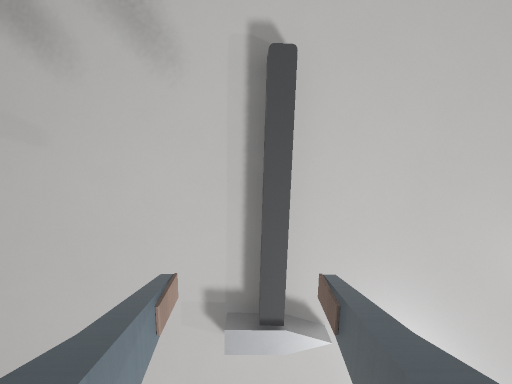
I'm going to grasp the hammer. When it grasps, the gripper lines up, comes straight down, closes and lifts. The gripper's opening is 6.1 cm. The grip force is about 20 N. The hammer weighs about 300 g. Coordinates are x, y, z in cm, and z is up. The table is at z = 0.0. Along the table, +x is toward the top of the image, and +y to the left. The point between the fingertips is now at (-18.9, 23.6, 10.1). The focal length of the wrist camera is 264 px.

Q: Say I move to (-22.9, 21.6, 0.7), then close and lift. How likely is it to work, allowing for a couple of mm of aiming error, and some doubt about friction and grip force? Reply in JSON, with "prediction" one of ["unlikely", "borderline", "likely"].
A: {"prediction": "likely"}

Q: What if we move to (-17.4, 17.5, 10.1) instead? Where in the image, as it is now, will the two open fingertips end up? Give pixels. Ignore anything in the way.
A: (320, 250) and (460, 251)

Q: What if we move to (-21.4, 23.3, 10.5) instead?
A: (185, 342) and (324, 342)

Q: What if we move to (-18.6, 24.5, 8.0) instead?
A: (172, 258) and (291, 258)

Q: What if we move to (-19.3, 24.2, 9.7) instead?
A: (168, 288) and (302, 288)

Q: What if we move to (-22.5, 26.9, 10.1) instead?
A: (110, 358) and (244, 357)

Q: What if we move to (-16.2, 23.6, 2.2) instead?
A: (206, 191) and (291, 192)

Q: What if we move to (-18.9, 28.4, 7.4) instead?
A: (101, 259) and (216, 259)
